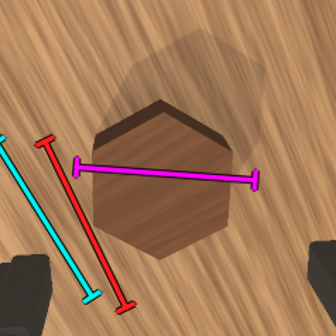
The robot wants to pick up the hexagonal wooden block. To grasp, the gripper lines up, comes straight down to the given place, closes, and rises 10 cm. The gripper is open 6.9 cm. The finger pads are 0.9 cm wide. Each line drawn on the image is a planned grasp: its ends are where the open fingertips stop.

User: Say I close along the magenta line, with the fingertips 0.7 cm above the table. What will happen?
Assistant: It's held firmly, and lifts cleanly.
